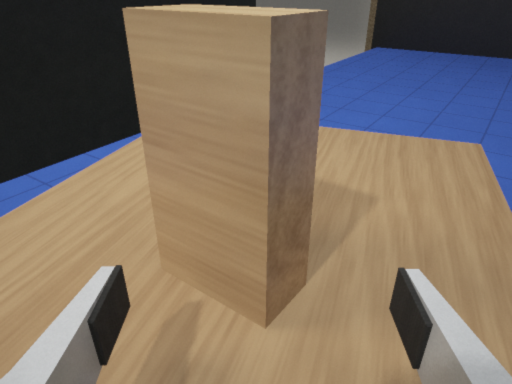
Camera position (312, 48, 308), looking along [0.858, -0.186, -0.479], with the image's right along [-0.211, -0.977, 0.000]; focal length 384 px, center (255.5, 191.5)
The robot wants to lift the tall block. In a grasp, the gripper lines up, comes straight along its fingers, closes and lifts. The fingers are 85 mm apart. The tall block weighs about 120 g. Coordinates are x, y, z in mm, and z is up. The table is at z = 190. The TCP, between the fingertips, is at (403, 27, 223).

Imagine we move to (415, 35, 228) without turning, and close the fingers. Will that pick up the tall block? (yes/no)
no

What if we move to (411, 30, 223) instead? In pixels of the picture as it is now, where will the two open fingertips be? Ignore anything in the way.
(121, 270) and (374, 272)

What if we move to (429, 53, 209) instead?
(67, 278) and (289, 280)
